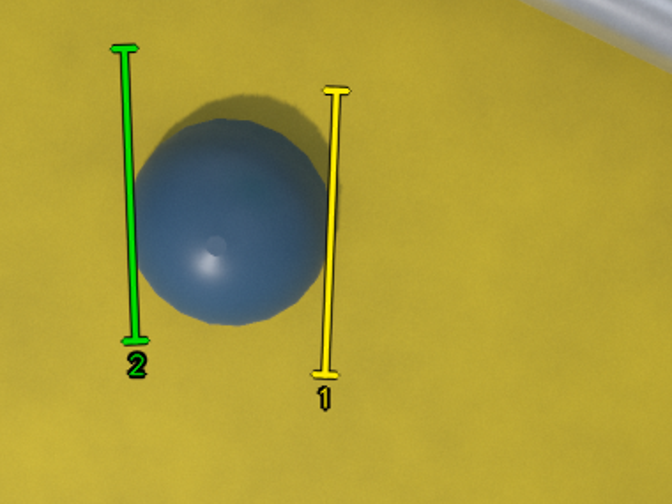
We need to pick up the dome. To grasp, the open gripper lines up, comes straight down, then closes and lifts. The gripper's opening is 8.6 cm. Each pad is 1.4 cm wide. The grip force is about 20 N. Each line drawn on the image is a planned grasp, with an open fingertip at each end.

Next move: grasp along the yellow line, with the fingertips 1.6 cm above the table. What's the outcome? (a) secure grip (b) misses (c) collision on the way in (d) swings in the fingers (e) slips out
e
